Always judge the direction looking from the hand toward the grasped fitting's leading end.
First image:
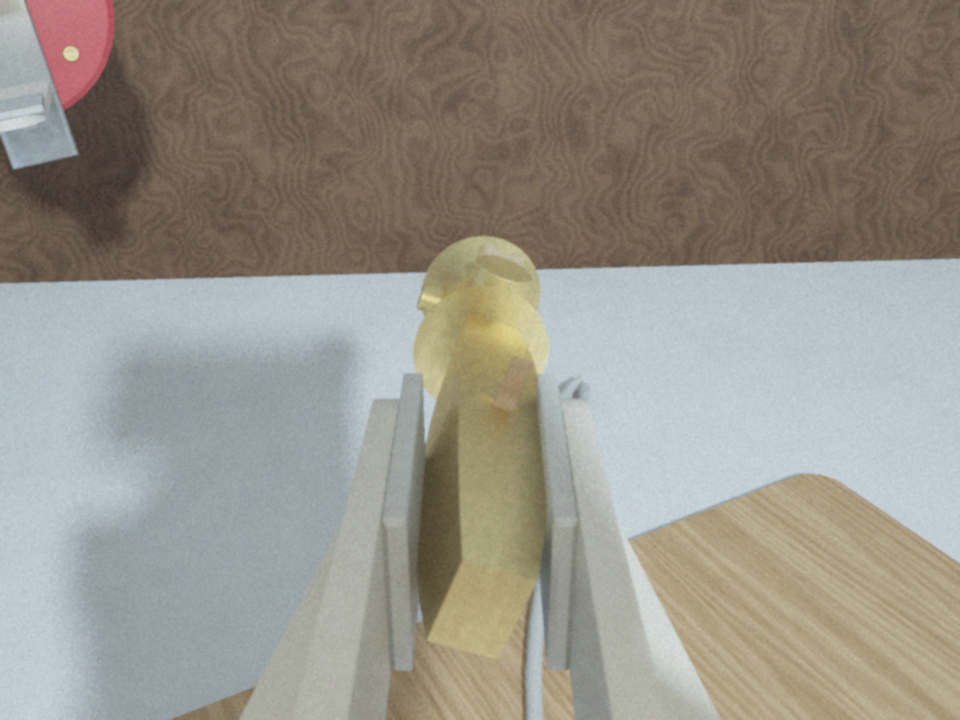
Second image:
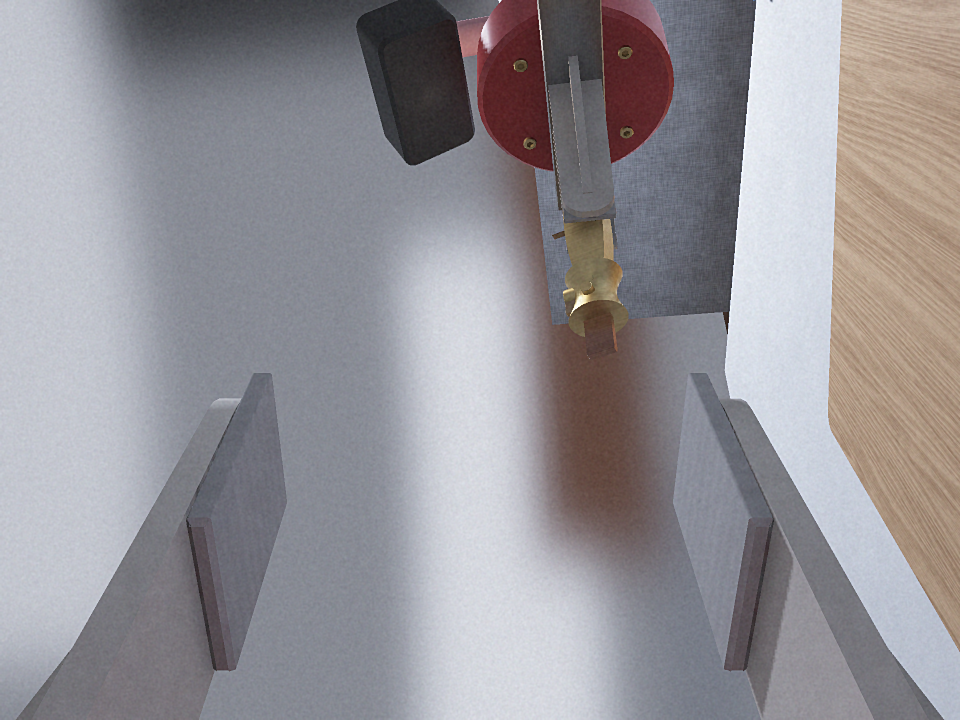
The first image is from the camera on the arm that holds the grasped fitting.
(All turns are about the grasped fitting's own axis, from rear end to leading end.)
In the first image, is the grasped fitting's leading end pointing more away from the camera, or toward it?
Away

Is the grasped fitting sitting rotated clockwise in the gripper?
Yes

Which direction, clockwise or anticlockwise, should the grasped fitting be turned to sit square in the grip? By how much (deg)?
20 deg anticlockwise
